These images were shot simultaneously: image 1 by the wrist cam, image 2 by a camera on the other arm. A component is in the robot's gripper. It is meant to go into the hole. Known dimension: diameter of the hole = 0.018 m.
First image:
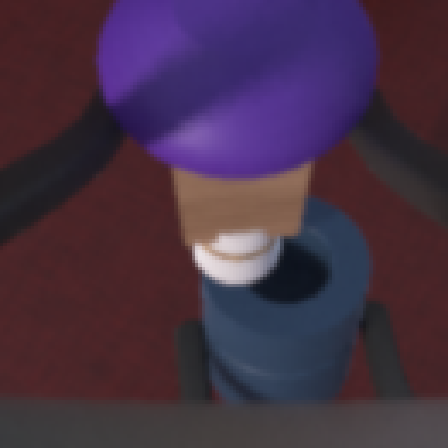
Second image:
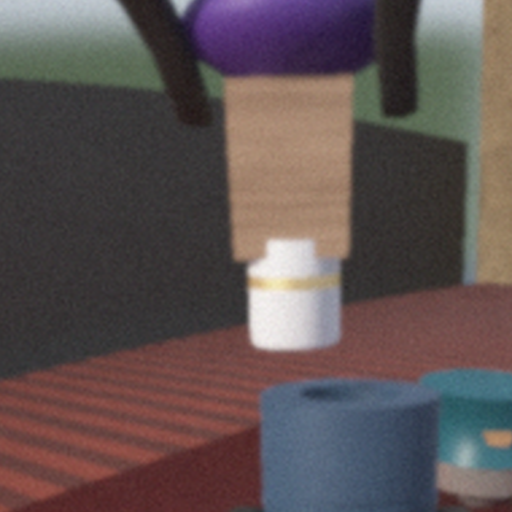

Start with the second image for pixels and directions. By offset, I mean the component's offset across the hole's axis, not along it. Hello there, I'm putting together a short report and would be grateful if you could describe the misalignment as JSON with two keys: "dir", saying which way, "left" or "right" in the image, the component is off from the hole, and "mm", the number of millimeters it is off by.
{"dir": "left", "mm": 9.8}

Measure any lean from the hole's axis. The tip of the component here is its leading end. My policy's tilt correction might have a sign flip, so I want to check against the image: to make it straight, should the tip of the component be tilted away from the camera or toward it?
The tip should be tilted toward the camera.

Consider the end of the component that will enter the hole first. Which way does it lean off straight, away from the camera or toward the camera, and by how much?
Away from the camera, 4°
